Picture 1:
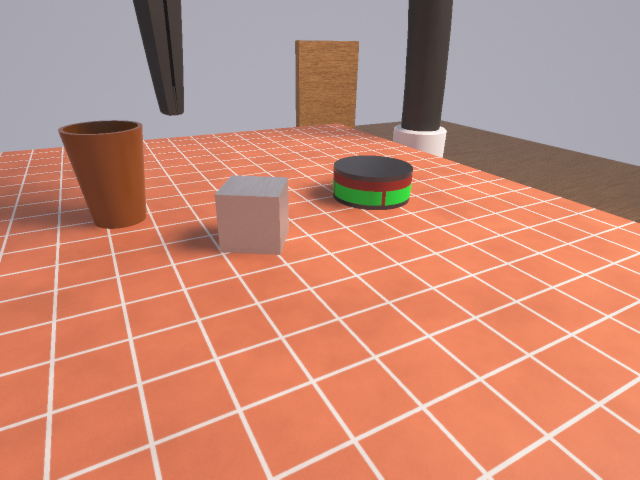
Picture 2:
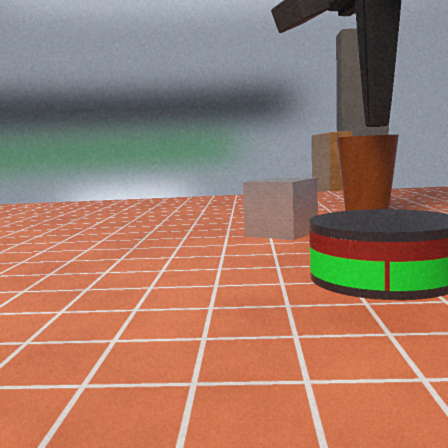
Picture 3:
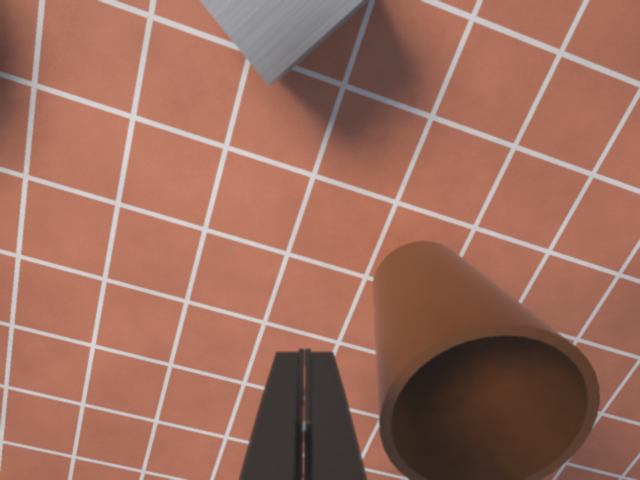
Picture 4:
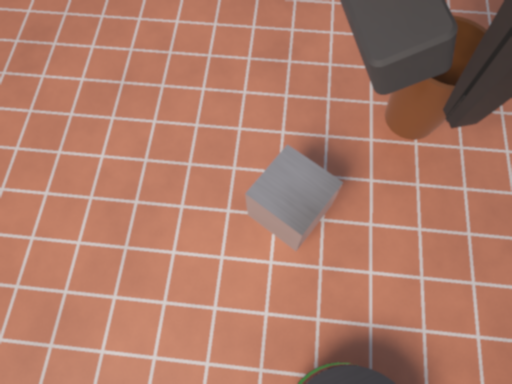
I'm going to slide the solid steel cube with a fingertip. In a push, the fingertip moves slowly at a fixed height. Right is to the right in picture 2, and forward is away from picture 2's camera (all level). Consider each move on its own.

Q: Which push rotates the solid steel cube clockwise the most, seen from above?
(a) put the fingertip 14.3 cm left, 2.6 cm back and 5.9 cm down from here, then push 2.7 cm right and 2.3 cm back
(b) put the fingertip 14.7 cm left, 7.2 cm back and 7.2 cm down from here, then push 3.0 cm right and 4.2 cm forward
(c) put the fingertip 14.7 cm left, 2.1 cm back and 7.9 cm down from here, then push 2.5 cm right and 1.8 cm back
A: (b)
